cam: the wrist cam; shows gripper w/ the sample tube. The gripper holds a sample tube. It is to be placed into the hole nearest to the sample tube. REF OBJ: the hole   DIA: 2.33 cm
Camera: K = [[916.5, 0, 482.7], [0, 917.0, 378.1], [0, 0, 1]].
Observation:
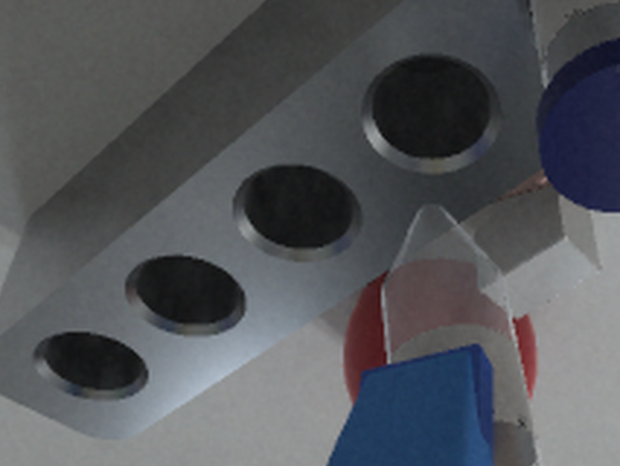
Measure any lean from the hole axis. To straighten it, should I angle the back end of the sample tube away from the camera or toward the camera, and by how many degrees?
Toward the camera, 3 degrees
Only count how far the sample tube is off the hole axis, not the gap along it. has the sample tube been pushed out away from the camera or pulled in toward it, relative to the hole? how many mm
pushed out away from the camera, 11 mm
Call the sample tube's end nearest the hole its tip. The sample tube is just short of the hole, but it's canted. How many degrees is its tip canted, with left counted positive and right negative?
+5°
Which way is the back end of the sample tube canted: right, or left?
It's canted right.
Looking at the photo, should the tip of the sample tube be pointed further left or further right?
It should be pointed further right.
